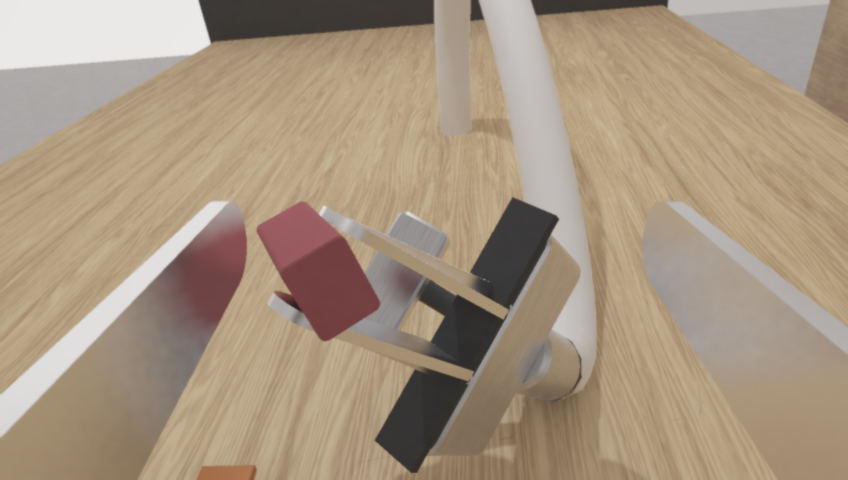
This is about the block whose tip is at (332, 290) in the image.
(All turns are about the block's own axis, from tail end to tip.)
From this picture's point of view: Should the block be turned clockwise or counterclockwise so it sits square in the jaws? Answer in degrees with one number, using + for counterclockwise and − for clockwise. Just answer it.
30
